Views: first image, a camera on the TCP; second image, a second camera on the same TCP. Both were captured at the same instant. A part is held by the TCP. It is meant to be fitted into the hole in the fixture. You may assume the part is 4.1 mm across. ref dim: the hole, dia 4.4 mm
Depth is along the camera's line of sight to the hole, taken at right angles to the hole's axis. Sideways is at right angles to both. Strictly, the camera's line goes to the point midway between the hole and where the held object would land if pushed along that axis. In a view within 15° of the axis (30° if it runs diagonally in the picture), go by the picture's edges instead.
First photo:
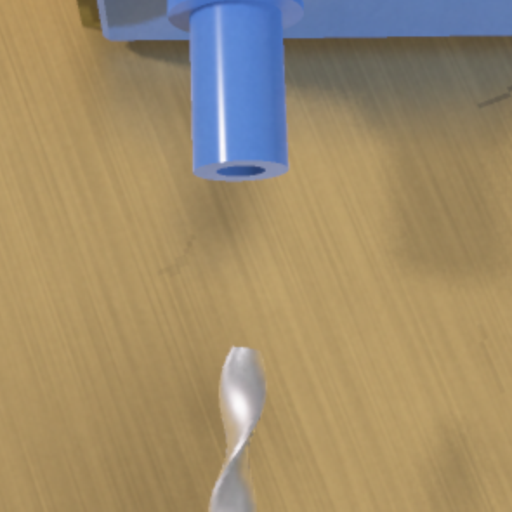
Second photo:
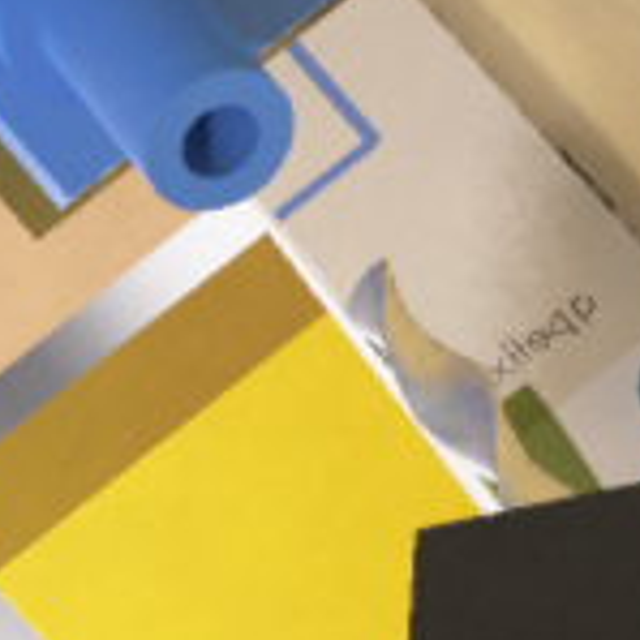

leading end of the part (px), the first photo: [246, 349]
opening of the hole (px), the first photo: [241, 171]
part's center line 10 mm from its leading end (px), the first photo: [236, 470]
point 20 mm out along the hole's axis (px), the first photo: [248, 403]
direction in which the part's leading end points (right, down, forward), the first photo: [0.08, -0.96, 0.28]
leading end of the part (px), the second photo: [367, 292]
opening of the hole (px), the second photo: [220, 142]
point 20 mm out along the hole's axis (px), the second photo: [396, 354]
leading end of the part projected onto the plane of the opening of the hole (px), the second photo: [233, 132]
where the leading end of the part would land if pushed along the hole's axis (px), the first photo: [240, 173]

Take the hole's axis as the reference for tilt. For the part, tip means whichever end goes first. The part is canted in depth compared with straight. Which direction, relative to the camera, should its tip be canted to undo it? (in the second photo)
Away from the camera

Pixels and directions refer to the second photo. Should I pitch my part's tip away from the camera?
Yes.

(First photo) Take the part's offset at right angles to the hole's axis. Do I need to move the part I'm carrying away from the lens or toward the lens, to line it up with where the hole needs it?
I need to move it toward the lens.

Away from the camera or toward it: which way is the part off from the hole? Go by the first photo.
away
